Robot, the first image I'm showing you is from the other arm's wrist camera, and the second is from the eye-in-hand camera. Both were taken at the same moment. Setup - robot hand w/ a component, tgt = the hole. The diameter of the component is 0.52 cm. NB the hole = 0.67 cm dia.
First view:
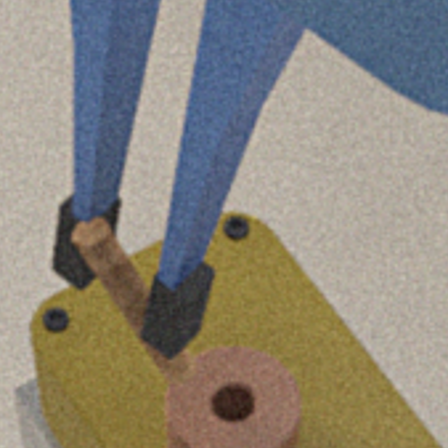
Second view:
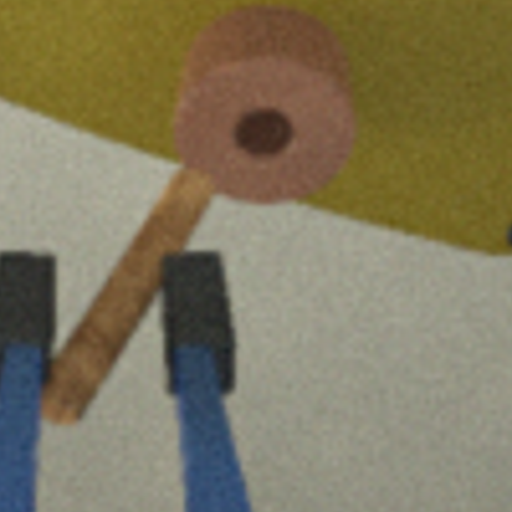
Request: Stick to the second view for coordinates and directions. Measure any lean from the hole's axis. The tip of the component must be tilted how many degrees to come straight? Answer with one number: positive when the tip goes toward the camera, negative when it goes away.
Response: -11°
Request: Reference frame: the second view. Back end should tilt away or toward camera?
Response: toward
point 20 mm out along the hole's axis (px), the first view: (233, 328)
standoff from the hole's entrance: 5.6 mm
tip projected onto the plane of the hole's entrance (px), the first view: (181, 390)
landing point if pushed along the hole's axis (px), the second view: (198, 156)
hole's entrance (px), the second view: (264, 135)
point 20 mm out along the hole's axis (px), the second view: (261, 240)
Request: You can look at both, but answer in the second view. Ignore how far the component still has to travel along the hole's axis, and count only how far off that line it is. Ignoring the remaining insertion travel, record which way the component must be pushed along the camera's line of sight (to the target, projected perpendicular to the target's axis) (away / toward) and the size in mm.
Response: Toward, 3.5 mm
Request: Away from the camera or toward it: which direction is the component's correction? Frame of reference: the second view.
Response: Toward the camera.
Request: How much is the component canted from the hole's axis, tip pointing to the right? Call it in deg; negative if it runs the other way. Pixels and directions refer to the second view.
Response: +17
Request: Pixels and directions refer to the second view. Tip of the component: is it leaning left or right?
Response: Right.
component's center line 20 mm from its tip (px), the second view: (118, 308)
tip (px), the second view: (194, 183)
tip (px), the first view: (180, 370)
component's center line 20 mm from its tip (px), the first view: (129, 292)
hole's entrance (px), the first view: (233, 402)
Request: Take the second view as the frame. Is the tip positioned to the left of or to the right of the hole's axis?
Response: left
